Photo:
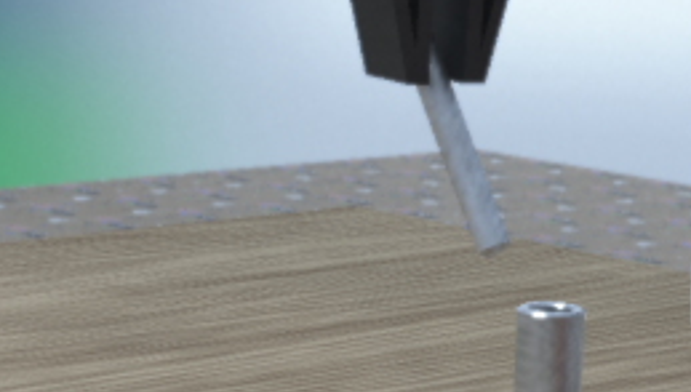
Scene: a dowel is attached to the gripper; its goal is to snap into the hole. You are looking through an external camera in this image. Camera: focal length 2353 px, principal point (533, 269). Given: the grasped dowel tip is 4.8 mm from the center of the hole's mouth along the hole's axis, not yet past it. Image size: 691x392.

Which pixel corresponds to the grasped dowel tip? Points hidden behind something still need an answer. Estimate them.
(495, 253)

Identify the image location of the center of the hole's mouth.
(551, 307)

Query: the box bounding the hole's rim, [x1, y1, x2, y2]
[529, 303, 572, 312]

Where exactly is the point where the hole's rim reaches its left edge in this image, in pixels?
(529, 306)

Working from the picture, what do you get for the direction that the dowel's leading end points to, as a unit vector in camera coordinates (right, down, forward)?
[0.34, 0.93, -0.14]

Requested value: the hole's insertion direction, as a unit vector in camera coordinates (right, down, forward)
[-0.04, 0.98, 0.18]

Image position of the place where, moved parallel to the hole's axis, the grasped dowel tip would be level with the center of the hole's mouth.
(494, 285)

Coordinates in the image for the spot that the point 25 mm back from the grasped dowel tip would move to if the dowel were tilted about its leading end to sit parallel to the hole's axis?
(503, 81)

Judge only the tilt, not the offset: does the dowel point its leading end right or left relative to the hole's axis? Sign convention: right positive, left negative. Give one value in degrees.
23

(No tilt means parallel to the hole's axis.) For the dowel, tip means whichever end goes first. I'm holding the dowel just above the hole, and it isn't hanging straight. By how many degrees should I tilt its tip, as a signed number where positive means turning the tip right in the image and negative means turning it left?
-23°

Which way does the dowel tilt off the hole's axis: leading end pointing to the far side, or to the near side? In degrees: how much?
Near side, 19°

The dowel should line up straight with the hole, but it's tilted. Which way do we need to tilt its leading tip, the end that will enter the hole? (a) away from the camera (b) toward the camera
a

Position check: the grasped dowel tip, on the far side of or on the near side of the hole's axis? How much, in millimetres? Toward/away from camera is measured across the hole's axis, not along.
Far side, 14.8 mm

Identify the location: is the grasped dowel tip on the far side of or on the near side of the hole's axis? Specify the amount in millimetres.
Far side, 14.8 mm
